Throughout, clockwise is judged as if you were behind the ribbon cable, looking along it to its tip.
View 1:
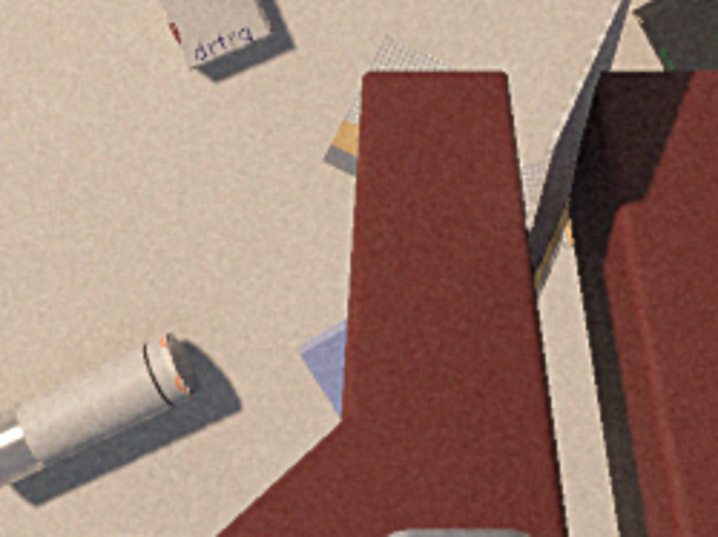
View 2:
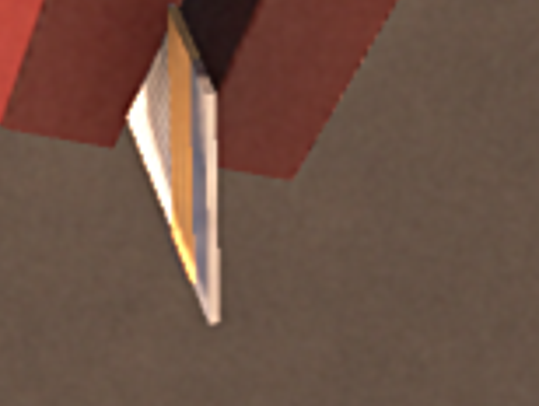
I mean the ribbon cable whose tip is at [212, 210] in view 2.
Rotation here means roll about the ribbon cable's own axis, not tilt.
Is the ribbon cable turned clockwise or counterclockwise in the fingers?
Clockwise

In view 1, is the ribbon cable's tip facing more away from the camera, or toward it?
Away
